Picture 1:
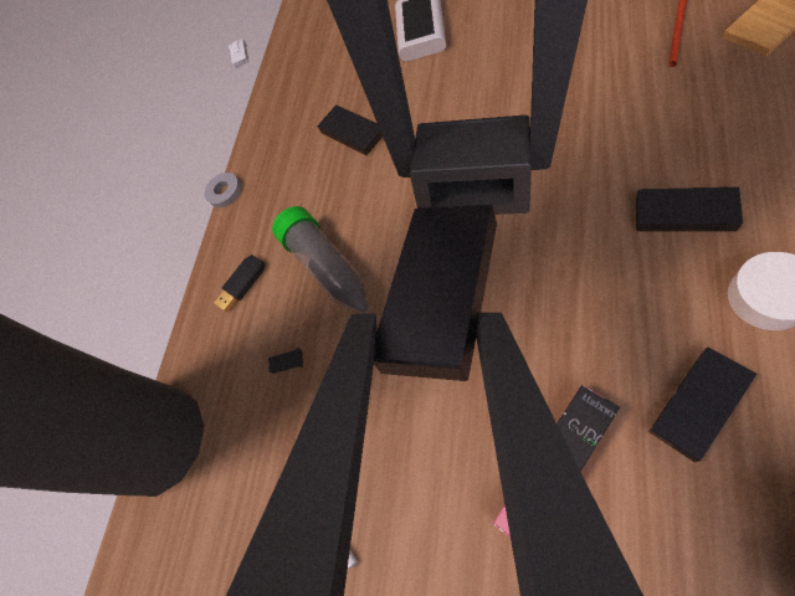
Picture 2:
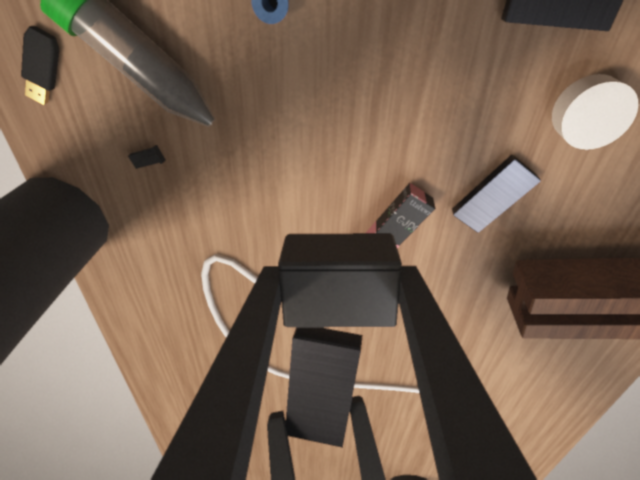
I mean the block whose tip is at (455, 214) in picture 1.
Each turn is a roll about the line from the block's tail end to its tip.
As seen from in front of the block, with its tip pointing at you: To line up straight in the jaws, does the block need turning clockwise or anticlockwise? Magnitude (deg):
16° anticlockwise
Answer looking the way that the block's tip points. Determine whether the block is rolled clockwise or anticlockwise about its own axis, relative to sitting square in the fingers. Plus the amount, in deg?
16° anticlockwise
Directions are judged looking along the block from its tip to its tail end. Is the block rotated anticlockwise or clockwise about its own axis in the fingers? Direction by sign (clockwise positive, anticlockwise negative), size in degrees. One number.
16
